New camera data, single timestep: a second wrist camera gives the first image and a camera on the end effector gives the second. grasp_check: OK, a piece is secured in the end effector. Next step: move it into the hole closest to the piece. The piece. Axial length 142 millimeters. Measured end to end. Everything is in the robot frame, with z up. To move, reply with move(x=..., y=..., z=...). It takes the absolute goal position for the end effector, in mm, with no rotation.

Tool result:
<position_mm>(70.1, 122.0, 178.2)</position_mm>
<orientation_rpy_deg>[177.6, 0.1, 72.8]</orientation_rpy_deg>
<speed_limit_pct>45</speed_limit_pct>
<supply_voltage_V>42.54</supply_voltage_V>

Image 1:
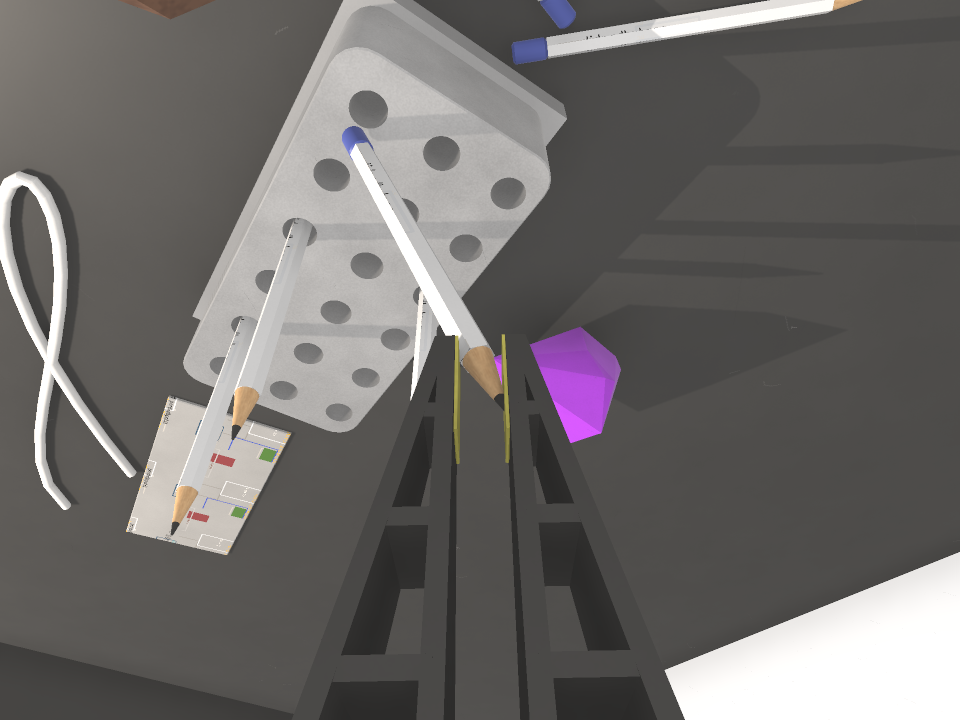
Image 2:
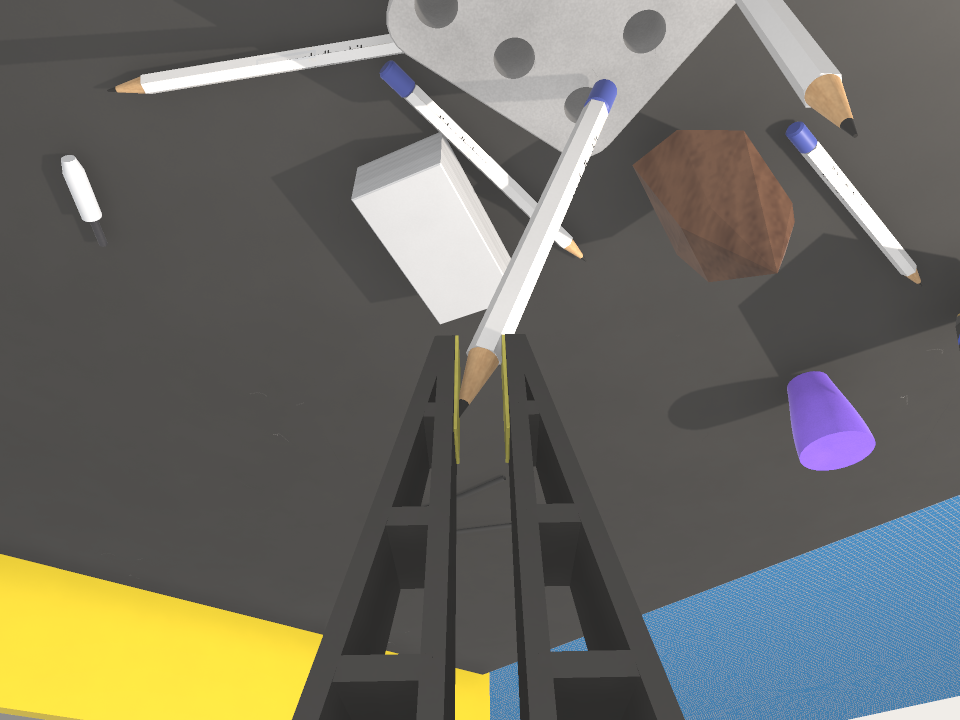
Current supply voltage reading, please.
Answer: 42.54 V
